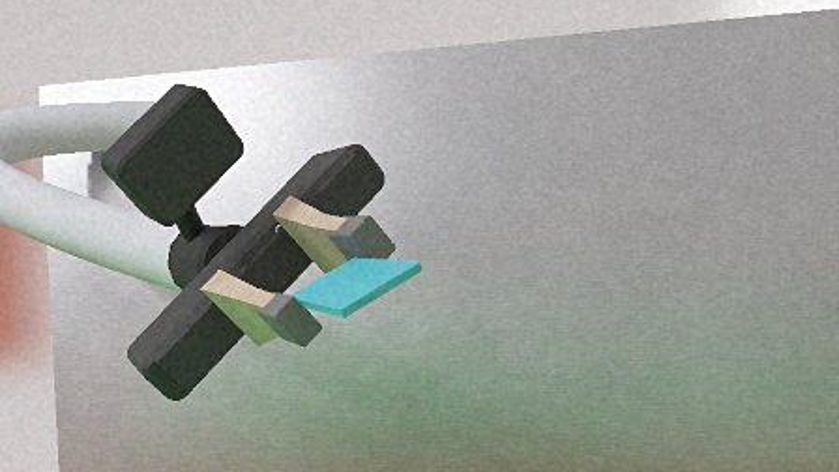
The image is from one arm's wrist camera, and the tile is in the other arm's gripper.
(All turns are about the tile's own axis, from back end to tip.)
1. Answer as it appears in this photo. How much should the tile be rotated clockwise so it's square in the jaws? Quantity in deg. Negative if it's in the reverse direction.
-16.5
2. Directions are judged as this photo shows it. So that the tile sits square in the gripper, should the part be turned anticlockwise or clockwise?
anticlockwise
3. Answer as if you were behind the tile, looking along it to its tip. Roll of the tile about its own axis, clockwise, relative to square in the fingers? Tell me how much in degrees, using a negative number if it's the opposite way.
-16.5
